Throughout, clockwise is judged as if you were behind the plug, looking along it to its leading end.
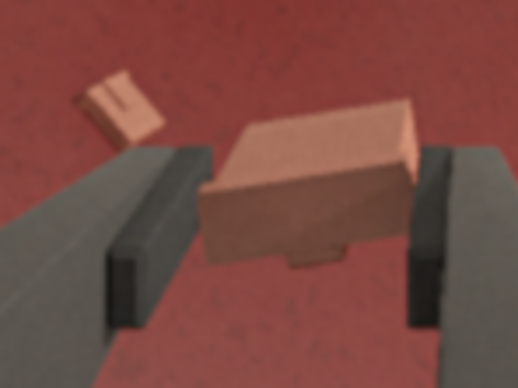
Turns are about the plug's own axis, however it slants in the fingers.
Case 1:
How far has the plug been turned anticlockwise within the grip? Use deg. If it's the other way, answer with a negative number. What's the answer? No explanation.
9

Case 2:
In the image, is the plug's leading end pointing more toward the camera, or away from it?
Away

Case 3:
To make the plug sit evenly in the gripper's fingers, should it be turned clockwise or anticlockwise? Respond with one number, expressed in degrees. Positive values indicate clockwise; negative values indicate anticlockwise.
9
